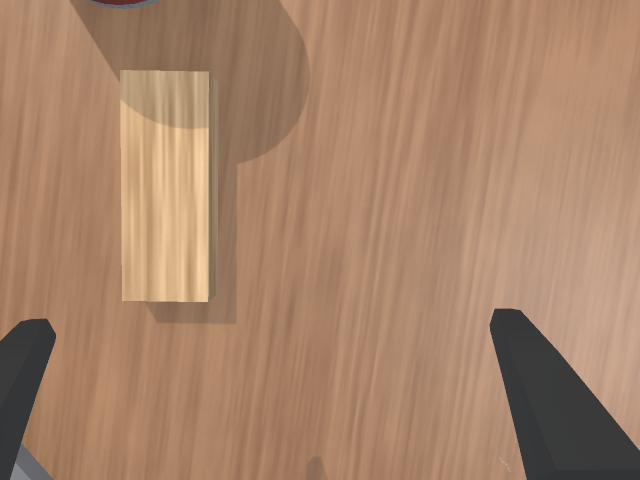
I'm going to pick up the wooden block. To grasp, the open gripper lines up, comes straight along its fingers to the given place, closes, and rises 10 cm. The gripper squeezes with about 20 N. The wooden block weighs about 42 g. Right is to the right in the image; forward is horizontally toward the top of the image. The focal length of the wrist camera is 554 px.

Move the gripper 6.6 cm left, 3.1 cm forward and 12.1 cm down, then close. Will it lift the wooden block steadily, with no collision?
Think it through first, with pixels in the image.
Open fingertips: [29, 187] and [243, 182]
Their height above the table: 1.5 cm
Way in: clear.
The fingers overlap it by 1.1 cm from their tips.
Width at the pads: 3.4 cm
Once gripped, the pads press on it head-on.
Weight: about 42 g
Center of mass: [171, 188]
The pads can hold that.
Answer: Yes.

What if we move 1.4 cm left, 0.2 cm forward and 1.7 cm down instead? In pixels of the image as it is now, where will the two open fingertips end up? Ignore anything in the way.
[23, 301] and [407, 292]

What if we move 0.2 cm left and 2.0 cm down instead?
[81, 308] and [456, 299]
